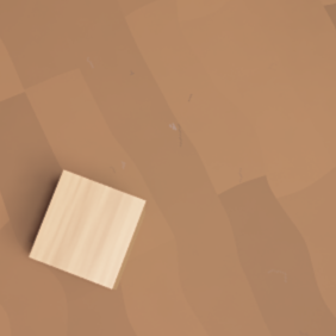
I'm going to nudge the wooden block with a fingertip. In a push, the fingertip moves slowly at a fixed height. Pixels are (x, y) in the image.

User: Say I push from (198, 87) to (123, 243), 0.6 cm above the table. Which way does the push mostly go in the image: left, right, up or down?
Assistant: down

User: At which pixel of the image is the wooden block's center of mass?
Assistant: (91, 233)

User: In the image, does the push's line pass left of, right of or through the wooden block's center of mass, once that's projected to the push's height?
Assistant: Right of it

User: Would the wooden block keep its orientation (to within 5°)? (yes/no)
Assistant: no
